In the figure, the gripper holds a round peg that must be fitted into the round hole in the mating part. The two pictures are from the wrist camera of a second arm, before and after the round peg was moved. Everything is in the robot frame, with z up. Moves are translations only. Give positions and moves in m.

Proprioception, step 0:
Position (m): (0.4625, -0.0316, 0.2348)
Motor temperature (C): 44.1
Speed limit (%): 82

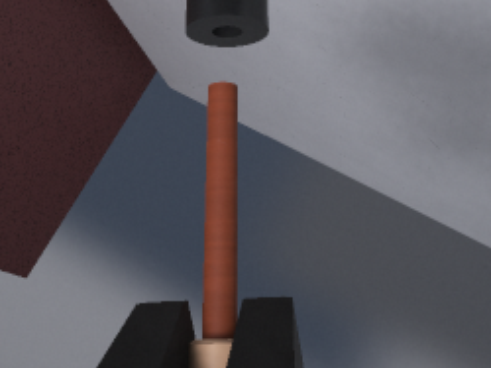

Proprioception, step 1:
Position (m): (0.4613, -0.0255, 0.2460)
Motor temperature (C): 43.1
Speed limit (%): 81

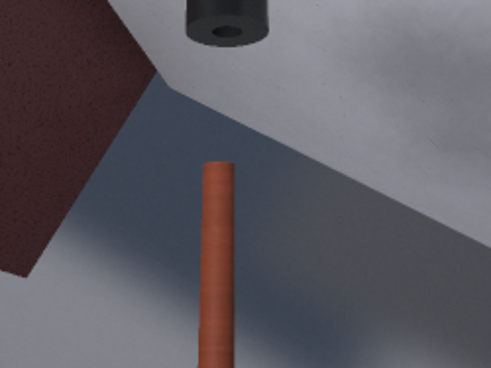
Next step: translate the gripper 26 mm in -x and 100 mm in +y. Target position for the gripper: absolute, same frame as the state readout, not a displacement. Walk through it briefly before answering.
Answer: Now at (0.4613, -0.0255, 0.2460)
Move by (-0.0260, 0.1000, 0.0000)
x: 0.4613 - 0.0260 = 0.4353
y: -0.0255 + 0.1000 = 0.0745
z: 0.2460 + 0.0000 = 0.2460
So: (0.4353, 0.0745, 0.2460)

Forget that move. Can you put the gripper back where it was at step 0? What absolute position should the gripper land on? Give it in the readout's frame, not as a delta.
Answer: (0.4625, -0.0316, 0.2348)
